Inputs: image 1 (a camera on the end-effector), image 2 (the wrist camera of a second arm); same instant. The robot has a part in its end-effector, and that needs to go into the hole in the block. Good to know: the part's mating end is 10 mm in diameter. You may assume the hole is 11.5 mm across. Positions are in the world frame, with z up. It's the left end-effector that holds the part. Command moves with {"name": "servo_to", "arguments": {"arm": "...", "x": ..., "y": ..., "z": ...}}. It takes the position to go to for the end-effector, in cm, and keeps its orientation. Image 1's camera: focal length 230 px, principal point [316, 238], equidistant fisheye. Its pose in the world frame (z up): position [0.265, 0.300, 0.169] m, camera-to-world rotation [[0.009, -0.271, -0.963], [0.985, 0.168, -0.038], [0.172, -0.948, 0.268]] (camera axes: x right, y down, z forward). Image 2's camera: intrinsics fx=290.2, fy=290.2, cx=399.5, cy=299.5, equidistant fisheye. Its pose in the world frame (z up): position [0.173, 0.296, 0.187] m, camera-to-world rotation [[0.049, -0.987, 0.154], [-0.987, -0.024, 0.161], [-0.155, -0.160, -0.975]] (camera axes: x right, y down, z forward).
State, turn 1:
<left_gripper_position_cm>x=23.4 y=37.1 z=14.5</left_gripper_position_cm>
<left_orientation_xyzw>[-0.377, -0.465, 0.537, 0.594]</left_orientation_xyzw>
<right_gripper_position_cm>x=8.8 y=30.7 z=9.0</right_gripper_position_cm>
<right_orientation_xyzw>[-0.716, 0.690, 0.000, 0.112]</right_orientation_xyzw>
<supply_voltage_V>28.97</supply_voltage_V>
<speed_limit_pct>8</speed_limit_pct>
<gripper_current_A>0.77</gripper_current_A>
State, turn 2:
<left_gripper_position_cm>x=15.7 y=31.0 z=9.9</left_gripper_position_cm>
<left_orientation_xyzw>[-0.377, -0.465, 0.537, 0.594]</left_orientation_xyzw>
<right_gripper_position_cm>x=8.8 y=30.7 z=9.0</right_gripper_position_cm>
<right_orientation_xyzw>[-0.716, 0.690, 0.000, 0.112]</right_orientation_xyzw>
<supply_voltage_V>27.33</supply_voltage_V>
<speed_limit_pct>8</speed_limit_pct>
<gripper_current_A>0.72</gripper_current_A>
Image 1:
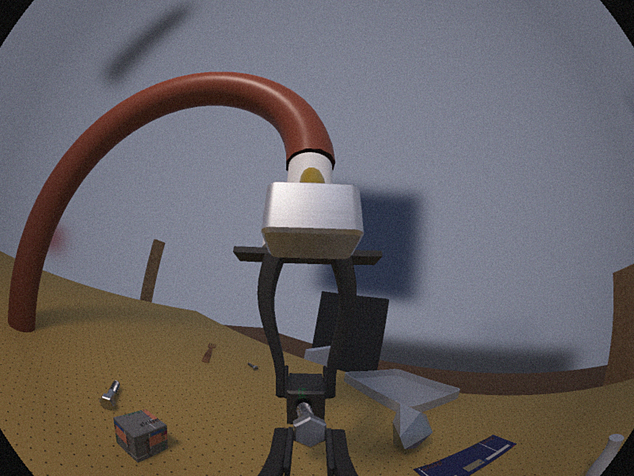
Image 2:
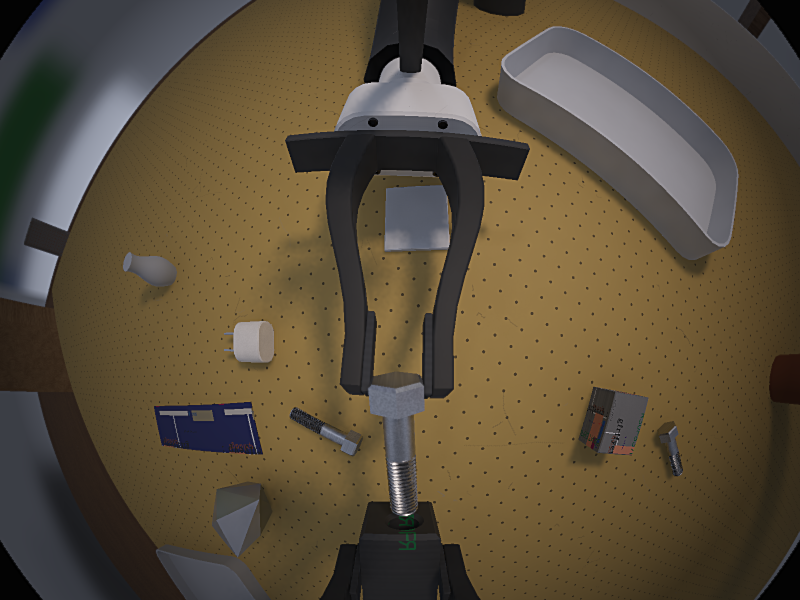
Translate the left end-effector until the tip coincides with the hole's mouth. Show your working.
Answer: Now at x=15.7 y=31.0 z=9.9
Move by x=-0.7 y=0.0 z=-0.1
x: 15.7 - 0.7 = 15.0
y: 31.0 + 0.0 = 31.0
z: 9.9 - 0.1 = 9.8
Answer: {"name": "servo_to", "arguments": {"arm": "left", "x": 15.0, "y": 31.0, "z": 9.8}}
